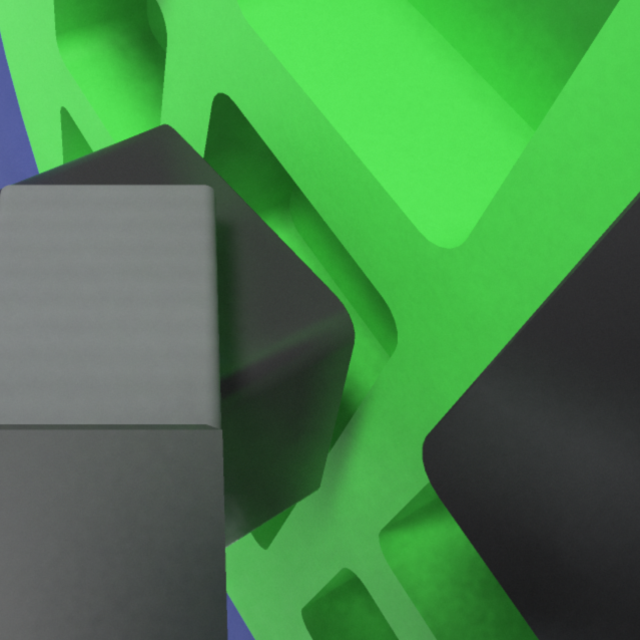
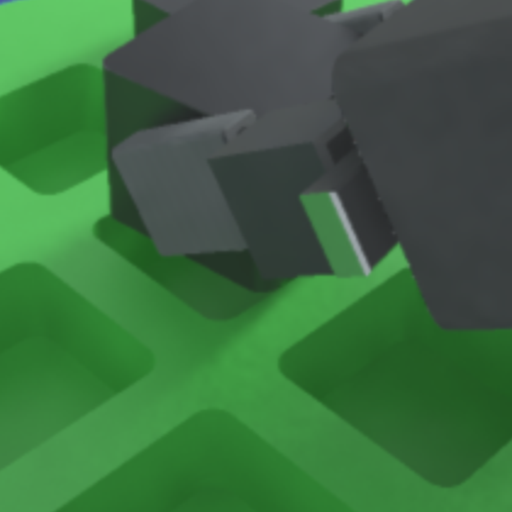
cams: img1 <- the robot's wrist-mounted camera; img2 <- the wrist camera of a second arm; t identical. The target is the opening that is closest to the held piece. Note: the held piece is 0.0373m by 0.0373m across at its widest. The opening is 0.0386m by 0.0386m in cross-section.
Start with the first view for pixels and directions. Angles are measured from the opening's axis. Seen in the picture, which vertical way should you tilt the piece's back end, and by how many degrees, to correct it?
Up, 2°

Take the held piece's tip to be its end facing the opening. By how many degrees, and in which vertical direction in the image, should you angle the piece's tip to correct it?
2° down

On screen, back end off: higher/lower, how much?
Lower, 2°

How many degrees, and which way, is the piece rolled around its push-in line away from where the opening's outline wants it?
10° counterclockwise.

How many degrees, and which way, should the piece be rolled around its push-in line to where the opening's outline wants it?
10° clockwise.

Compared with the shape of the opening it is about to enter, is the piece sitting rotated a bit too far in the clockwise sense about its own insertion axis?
No

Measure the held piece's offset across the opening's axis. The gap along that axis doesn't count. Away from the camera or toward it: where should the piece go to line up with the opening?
Away from it

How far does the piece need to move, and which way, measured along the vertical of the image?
2 mm toward the top

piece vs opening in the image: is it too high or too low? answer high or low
low
